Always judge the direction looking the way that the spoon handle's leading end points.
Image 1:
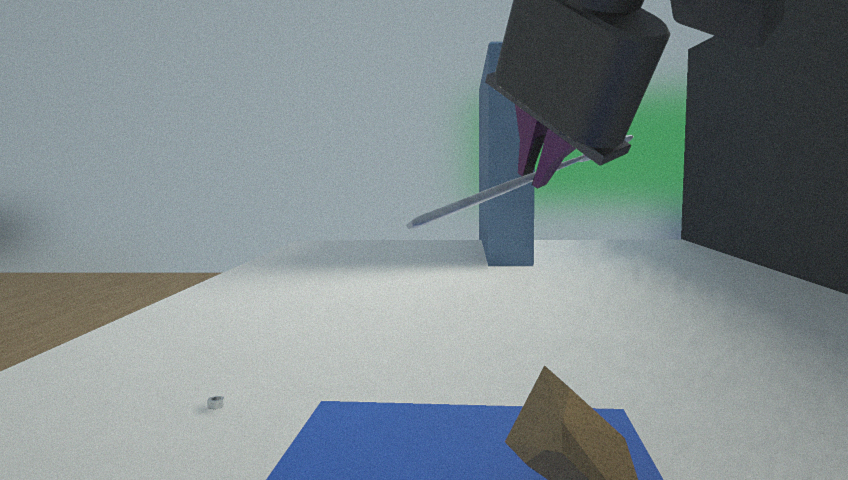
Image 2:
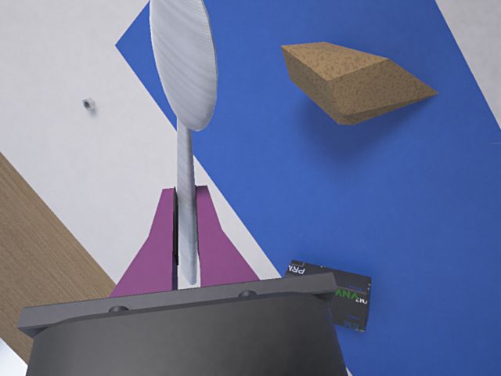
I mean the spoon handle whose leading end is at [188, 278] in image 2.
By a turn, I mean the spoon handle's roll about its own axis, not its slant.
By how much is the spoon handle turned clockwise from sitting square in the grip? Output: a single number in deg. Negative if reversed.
-31
